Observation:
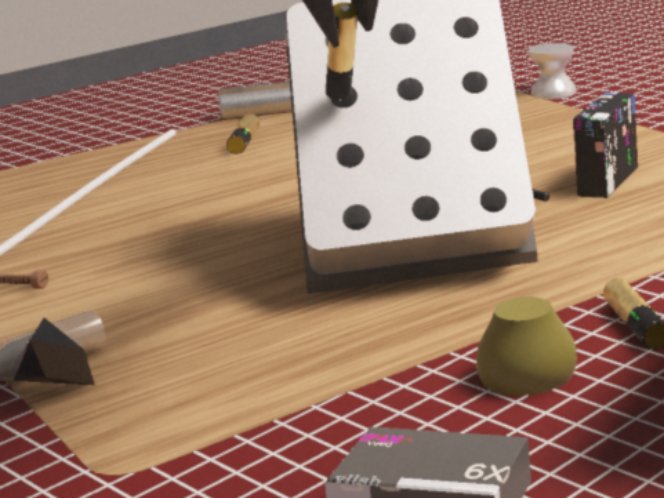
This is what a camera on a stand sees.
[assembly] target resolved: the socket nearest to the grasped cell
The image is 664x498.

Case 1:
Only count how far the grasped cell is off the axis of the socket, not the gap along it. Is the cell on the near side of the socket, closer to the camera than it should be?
Yes
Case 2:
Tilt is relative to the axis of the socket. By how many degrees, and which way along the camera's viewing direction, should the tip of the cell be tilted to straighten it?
17° away from the camera
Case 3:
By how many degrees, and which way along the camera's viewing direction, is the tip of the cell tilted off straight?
17° toward the camera
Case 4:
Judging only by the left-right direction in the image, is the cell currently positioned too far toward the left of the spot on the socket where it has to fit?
Yes
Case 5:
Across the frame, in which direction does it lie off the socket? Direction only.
left
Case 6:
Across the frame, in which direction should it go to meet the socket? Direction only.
right
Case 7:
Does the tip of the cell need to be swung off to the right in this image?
Yes.
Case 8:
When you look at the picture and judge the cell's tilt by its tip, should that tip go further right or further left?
The tip should go further right.
